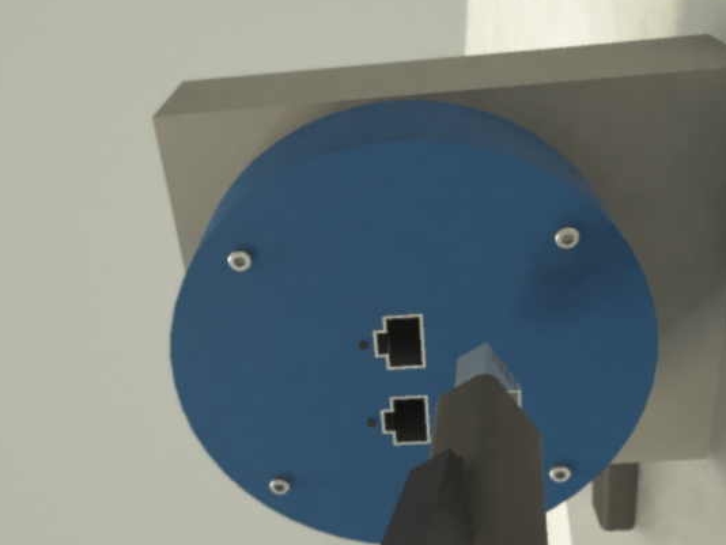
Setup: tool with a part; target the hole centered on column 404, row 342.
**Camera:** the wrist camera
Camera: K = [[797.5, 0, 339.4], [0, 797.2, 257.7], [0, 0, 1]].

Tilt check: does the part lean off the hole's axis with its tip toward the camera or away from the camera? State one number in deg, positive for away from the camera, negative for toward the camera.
3.3
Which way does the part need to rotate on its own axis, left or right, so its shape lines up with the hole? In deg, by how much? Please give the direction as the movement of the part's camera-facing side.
33.4° right
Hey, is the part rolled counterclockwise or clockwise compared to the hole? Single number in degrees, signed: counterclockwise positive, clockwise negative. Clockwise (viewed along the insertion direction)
33.4
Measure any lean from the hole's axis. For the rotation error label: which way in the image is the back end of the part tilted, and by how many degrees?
Left, 7.4°
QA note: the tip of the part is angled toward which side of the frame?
Right
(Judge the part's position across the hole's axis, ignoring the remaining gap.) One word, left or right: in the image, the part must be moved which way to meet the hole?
left
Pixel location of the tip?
(489, 371)
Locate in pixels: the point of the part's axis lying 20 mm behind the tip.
(488, 436)
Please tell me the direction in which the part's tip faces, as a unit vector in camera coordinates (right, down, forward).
[0.18, -0.42, 0.89]
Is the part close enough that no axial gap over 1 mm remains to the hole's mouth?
No
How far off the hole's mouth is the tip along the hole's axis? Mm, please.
12 mm
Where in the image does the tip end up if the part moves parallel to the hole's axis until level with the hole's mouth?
(482, 337)
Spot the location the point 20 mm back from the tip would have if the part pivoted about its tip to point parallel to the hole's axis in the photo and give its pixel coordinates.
(504, 440)
